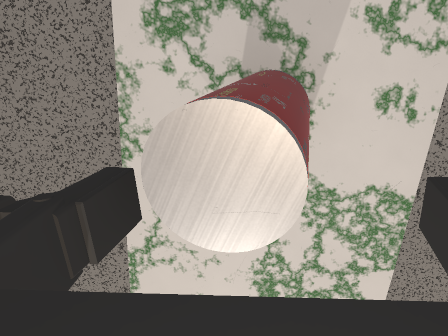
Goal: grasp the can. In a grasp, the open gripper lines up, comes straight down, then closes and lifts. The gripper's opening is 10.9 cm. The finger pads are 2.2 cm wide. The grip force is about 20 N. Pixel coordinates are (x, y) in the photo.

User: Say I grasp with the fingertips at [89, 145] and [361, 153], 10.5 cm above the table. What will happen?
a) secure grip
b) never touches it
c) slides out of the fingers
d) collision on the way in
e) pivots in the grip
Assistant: a
